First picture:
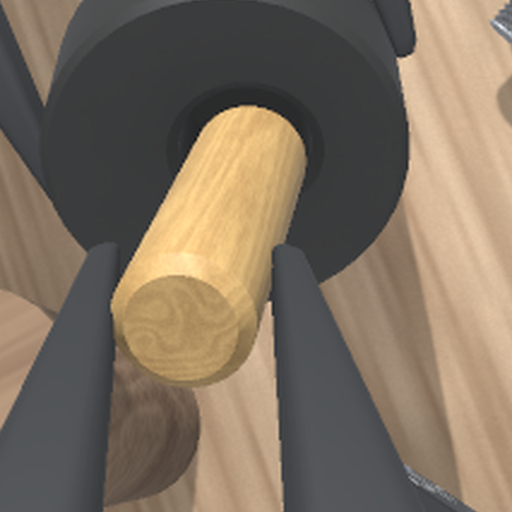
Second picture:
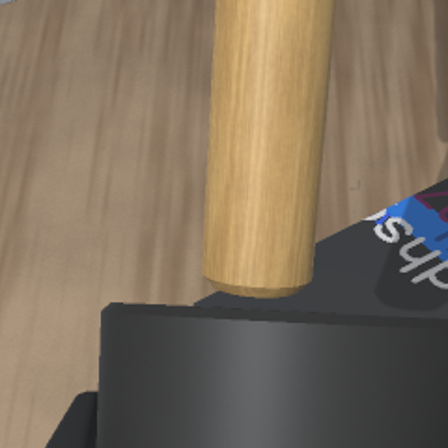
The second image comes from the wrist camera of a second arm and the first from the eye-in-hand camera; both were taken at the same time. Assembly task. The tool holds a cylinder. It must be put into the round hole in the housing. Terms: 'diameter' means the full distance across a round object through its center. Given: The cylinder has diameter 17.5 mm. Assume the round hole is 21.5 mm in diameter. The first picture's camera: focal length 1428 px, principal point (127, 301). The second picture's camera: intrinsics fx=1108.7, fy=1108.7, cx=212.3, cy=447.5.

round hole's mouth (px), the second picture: (263, 309)
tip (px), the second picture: (255, 287)
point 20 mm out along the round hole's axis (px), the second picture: (270, 181)
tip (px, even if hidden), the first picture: (251, 156)
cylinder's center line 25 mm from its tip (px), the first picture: (228, 211)
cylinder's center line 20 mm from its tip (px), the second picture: (265, 157)
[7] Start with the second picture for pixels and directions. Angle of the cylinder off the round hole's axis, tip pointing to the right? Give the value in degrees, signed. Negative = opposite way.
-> -1
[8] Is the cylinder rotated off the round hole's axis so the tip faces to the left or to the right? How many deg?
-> 1° left
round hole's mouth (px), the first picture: (244, 152)
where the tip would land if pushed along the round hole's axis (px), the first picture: (251, 145)
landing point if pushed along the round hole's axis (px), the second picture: (254, 309)
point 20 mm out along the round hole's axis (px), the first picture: (243, 220)
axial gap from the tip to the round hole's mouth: 3.5 mm
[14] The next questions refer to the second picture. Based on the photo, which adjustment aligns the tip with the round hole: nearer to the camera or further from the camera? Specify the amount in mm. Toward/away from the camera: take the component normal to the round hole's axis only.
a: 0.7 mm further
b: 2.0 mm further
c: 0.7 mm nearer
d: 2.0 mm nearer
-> a
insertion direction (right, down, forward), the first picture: [0.08, -0.58, 0.81]
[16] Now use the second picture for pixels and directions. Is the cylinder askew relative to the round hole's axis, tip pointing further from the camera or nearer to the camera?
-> further
